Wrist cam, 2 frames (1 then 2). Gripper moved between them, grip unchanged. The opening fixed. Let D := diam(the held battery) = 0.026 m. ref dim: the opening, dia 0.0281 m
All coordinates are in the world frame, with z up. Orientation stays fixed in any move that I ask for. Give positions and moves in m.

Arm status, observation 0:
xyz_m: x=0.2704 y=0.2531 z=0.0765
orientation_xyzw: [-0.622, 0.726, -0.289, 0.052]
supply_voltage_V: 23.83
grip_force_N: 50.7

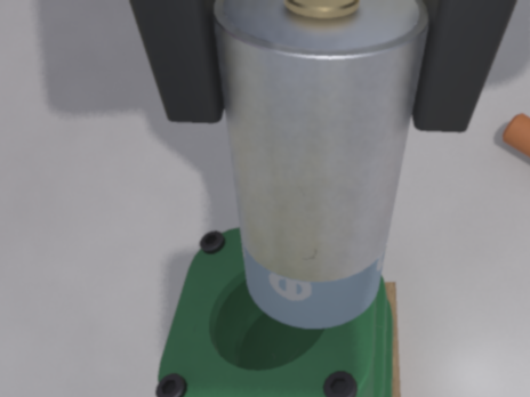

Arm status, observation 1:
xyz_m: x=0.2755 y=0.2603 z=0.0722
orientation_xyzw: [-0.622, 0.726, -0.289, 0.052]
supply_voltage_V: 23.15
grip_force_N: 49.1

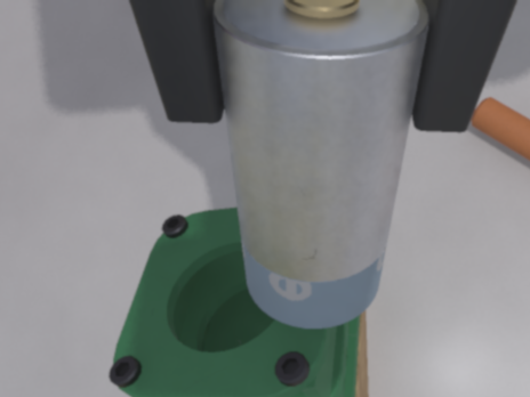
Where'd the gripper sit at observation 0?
x=0.2704 y=0.2531 z=0.0765
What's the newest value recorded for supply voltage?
23.15 V
